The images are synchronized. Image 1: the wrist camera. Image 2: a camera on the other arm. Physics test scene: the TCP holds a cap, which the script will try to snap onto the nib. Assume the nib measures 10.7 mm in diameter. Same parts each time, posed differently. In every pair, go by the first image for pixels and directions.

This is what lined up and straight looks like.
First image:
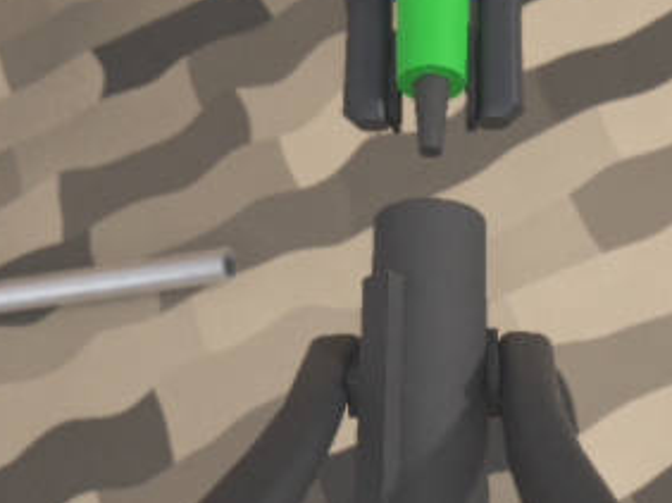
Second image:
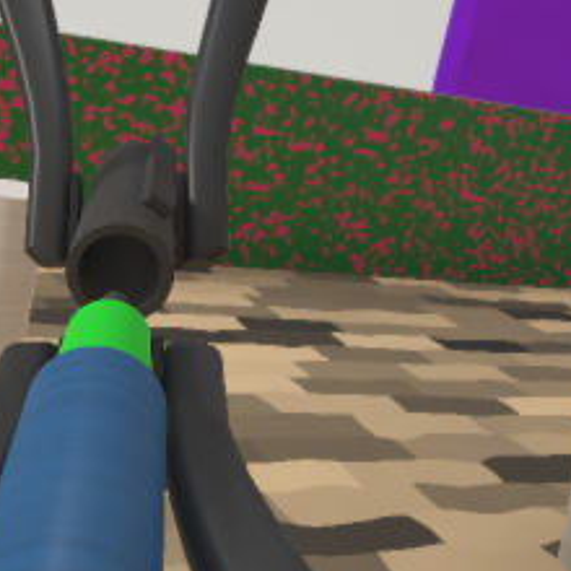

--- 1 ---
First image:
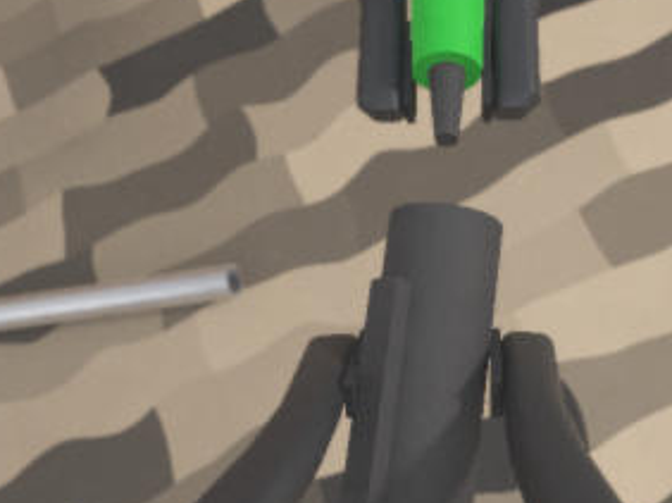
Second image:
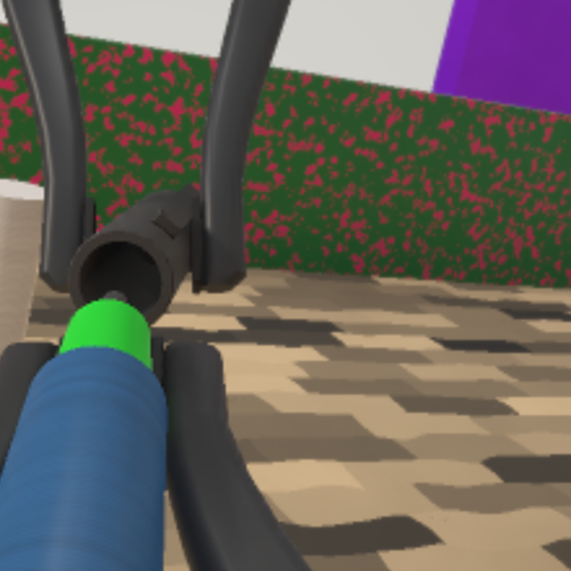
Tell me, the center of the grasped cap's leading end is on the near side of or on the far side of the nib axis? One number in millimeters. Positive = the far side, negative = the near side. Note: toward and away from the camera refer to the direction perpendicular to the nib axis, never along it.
+1.5

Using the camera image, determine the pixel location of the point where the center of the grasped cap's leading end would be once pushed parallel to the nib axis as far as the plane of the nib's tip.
[447, 146]

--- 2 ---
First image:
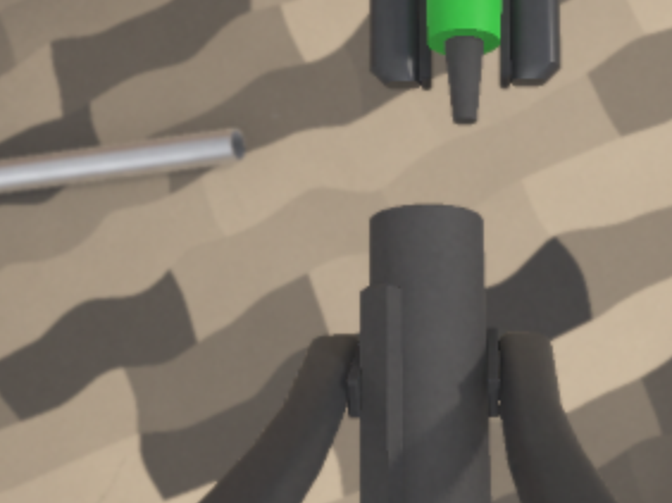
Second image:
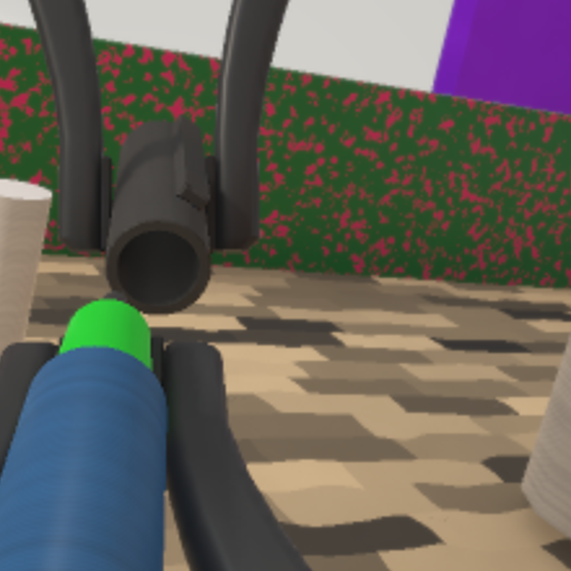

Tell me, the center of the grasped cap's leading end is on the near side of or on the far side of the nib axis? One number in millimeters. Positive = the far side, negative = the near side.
+0.5

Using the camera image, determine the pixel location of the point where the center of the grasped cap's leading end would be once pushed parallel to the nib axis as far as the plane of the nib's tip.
[425, 122]

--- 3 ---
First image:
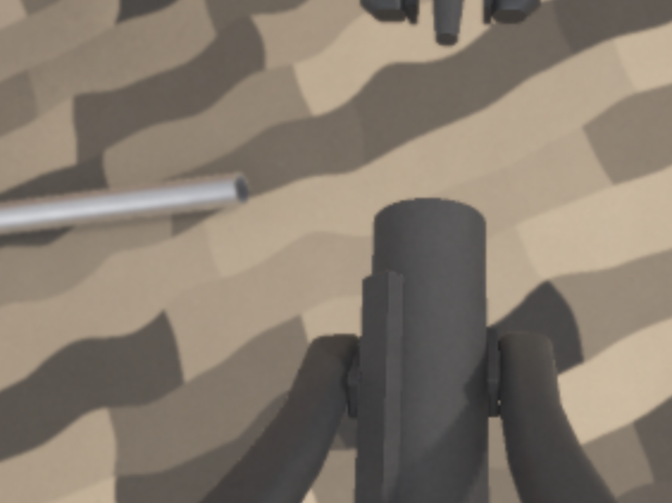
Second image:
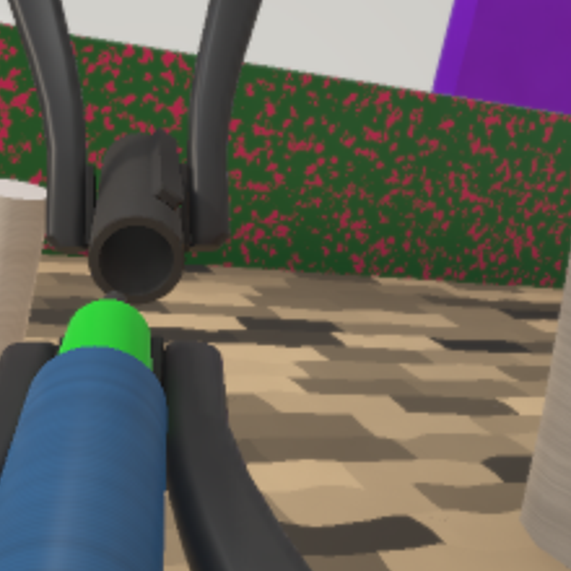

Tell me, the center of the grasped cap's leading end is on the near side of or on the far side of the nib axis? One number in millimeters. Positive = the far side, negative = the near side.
+3.6

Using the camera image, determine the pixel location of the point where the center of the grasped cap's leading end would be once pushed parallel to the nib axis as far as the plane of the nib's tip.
[436, 54]
